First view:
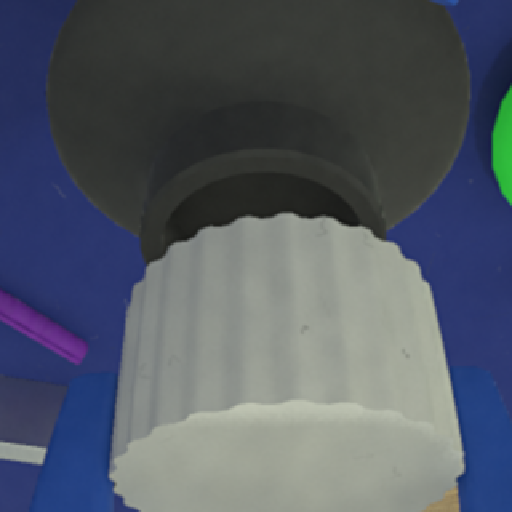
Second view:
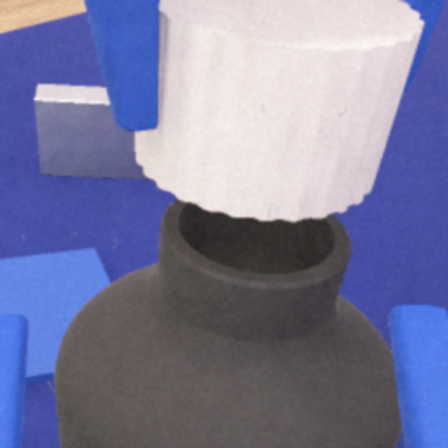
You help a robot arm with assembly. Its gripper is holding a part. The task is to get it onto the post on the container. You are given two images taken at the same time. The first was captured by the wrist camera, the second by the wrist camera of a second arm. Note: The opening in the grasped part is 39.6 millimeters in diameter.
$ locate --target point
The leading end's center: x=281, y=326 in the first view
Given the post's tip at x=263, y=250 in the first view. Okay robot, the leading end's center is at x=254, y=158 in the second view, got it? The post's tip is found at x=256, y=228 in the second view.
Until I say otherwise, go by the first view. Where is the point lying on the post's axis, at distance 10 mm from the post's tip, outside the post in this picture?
x=264, y=299
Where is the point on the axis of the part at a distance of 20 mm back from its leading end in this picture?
x=286, y=452
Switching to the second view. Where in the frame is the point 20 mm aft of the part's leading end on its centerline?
x=274, y=36
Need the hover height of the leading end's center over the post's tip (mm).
13.9 mm
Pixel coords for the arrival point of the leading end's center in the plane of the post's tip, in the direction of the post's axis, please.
x=243, y=226
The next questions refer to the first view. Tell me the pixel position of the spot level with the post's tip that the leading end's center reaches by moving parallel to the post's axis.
x=277, y=256
